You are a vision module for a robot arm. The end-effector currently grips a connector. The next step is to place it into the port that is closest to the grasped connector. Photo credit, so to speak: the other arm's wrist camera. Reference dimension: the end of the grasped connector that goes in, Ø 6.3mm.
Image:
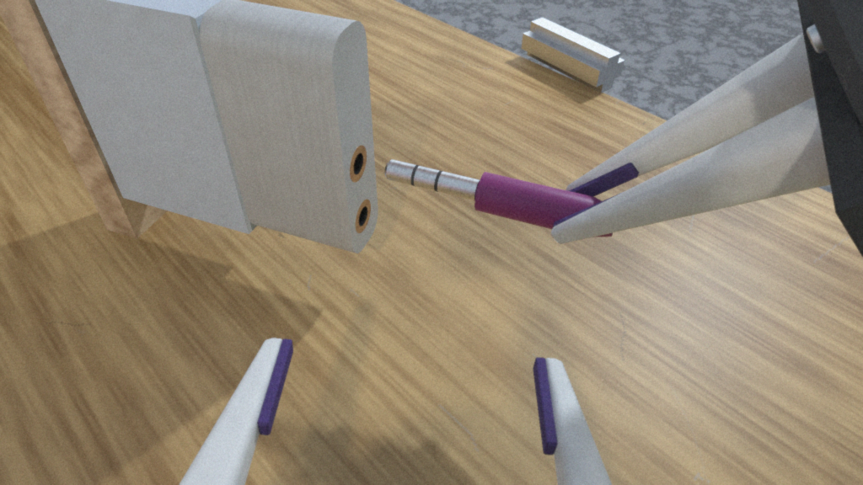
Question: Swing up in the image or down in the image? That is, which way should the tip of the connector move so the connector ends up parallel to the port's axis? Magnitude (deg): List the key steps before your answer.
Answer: Tip at (387, 168)
50 mm back along its center line: (547, 207)
If it were straight, that would be at (547, 207)
The difference has a component of 0.0 px up in the image
At about 3.51 px/mm, that's 0.0 / 3.51 = 0.0 mm
Its tail end leans asin(0.0 / 50) = 0° that way
Answer: 0°

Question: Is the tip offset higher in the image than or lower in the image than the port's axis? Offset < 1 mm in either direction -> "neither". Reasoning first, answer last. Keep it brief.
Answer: Tip at (387, 168), port at (358, 163)
Gap along the axis ≈ 9.4 mm
Pushed straight in, it lands at (359, 162)
Its miss has a component of 2.0 px up in the image
Scale that way ≈ 3.23 px/mm
Offset = 2.0 / 3.23 = 0.6 mm
Answer: neither

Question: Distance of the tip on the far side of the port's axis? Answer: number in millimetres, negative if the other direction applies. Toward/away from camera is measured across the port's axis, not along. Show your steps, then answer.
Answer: Tip at (387, 168), port at (358, 163)
Gap along the axis ≈ 9.4 mm
Pushed straight in, it lands at (359, 162)
Its miss has a component of 1.0 px farther from the camera
Scale that way ≈ 1.28 px/mm
Offset = 1.0 / 1.28 = 0.8 mm
Answer: 0.8
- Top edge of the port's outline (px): (360, 152)
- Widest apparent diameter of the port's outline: 22 px
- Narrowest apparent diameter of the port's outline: 9 px
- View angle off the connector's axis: 70°
